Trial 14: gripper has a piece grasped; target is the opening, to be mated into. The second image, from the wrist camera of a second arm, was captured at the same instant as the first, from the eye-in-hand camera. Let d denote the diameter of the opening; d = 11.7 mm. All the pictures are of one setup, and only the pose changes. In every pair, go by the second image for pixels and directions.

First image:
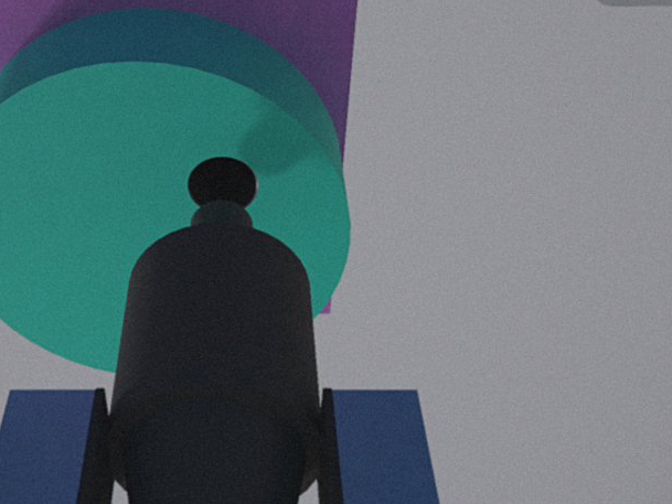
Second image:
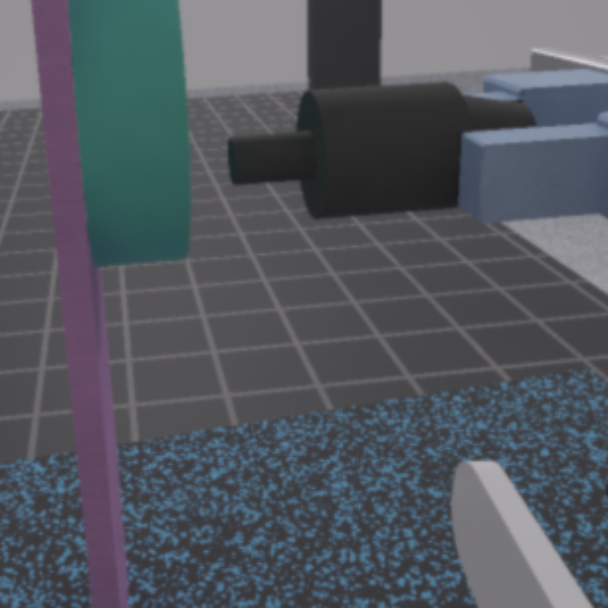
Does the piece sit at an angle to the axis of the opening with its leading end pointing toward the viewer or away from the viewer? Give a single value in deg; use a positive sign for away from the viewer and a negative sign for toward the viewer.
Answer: 0

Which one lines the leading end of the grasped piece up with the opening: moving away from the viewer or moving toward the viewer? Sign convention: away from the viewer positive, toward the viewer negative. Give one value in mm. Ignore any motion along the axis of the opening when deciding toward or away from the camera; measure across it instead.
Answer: 0.0

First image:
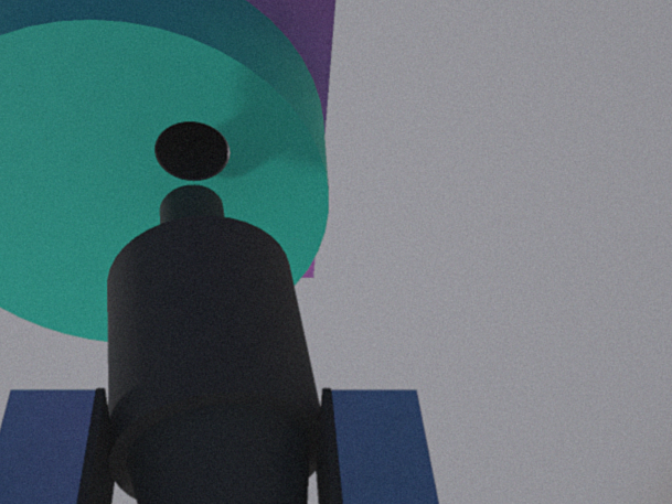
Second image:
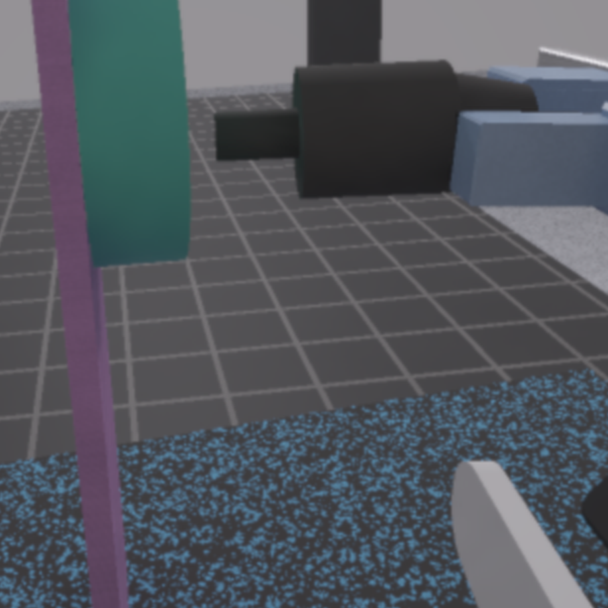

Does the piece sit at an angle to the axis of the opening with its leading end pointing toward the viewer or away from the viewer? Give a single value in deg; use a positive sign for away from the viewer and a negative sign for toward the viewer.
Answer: 8

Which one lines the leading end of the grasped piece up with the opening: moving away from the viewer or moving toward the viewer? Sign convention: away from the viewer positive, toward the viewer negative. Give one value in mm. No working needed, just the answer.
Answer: 1.4

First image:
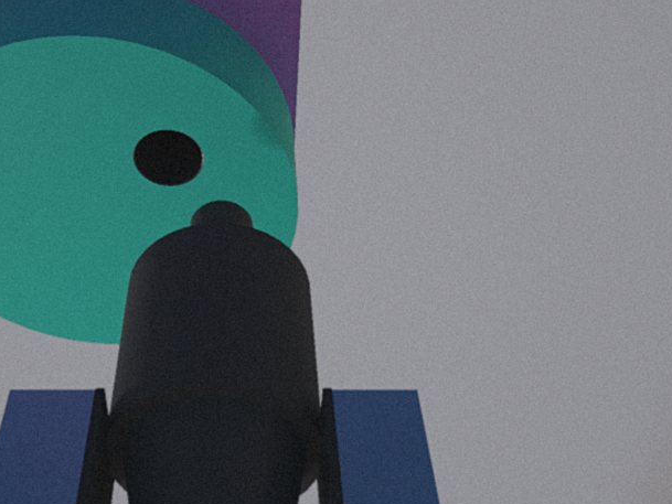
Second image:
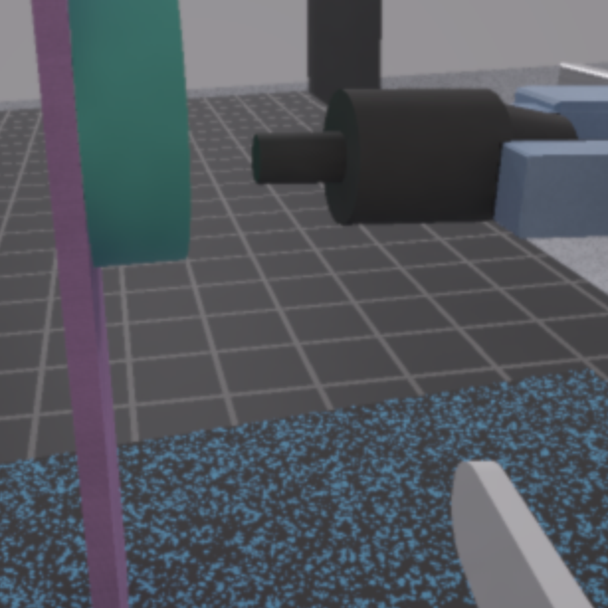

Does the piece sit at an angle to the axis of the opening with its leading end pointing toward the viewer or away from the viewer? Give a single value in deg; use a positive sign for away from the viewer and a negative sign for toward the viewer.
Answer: -1

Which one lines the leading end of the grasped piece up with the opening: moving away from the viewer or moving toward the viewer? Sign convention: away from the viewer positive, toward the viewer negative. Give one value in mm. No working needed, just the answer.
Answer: 9.8
